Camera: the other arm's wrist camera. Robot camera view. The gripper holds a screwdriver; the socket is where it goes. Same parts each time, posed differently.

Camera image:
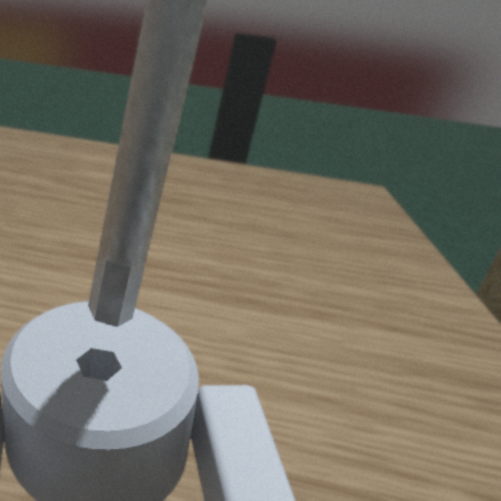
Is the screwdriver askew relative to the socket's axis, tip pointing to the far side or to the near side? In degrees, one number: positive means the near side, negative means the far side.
+2.2
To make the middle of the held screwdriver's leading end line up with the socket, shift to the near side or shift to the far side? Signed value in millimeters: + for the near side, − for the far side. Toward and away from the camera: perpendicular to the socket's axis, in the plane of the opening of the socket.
-0.8
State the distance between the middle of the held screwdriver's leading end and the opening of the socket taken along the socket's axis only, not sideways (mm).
9.9

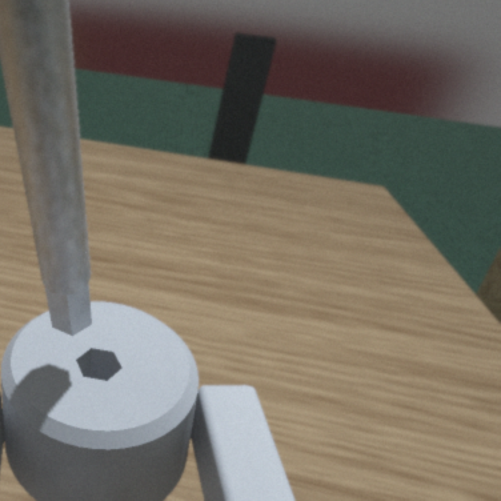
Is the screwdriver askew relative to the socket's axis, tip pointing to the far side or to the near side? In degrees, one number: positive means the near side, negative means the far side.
-18.4
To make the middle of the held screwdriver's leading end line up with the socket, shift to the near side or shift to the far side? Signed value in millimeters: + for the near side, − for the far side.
0.0
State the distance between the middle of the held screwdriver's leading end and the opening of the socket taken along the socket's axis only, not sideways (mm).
8.4

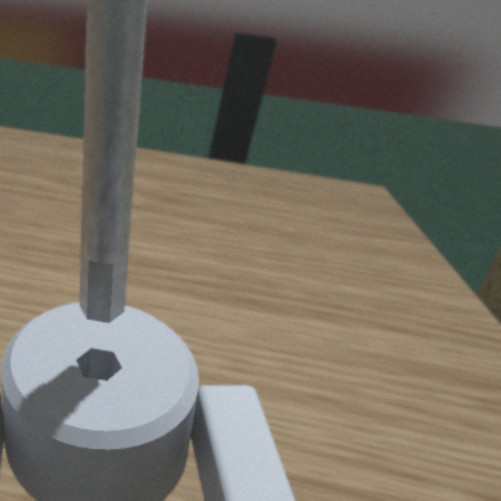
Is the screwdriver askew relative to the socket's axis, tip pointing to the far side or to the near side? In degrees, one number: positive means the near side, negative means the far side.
0.0
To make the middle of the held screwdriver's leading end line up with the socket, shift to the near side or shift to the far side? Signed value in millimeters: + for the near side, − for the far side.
0.0
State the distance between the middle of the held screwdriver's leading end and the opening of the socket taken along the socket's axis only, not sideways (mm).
9.8

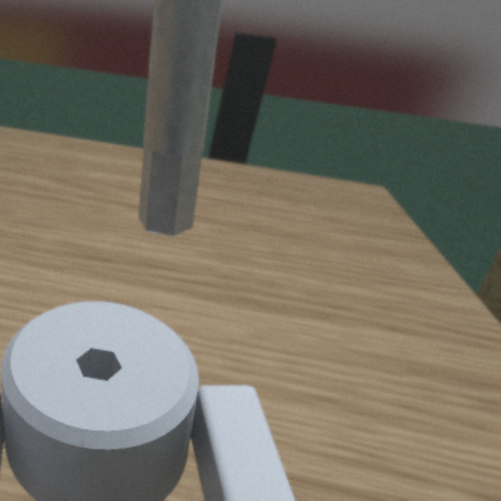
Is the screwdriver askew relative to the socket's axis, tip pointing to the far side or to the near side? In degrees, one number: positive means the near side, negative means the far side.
0.0
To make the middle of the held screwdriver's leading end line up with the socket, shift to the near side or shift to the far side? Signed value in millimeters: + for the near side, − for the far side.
-5.1
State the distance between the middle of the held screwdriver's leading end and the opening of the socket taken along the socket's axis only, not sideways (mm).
27.1

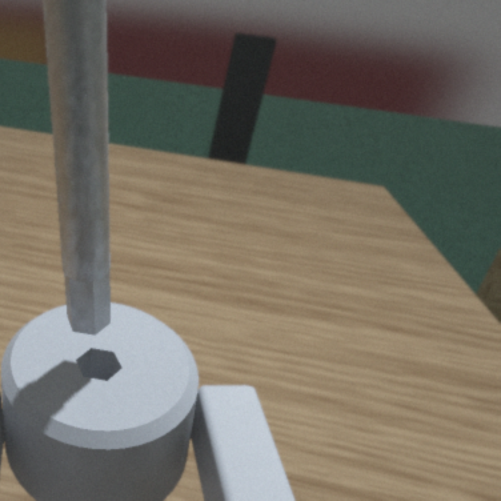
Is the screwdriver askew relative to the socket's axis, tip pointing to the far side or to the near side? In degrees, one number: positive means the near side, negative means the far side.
-5.0
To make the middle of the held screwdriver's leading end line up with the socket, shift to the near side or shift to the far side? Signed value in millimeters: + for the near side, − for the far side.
+0.2
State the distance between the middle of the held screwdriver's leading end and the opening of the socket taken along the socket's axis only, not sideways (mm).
7.6

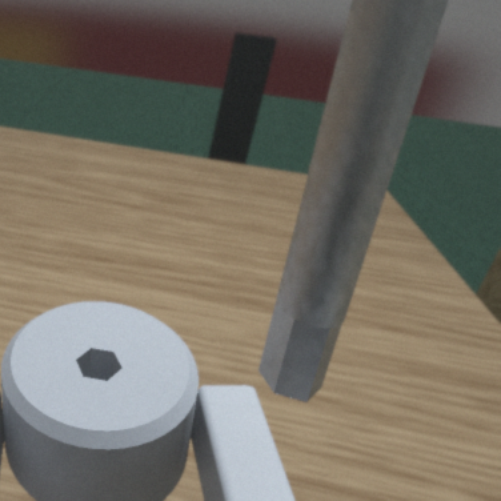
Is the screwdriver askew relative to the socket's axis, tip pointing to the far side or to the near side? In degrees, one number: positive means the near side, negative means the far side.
+0.9
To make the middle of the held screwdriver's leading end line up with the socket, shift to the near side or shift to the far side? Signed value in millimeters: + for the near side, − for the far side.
-10.8
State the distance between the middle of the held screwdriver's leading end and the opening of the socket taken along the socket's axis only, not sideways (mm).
13.7

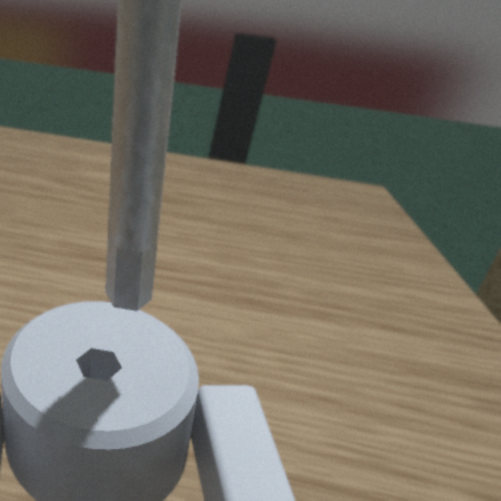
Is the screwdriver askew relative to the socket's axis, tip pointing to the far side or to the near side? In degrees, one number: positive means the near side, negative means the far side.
-3.6
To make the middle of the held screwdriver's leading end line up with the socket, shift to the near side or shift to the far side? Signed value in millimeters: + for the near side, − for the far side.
-0.3
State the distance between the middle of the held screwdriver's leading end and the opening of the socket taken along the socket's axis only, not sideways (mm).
12.6

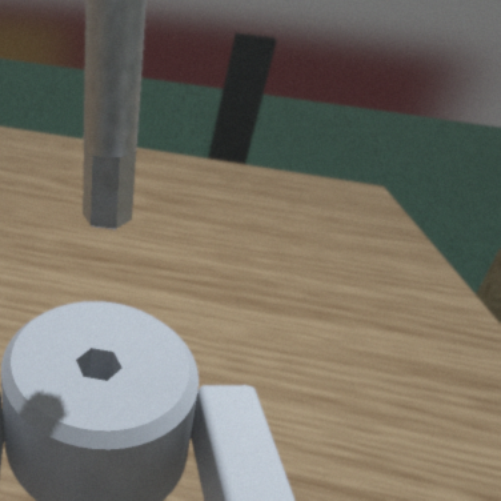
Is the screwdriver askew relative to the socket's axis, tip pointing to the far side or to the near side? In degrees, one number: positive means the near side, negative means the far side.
-0.4
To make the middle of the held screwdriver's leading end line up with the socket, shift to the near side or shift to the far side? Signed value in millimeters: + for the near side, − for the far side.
0.0
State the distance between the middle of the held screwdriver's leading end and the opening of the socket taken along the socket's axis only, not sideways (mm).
24.5
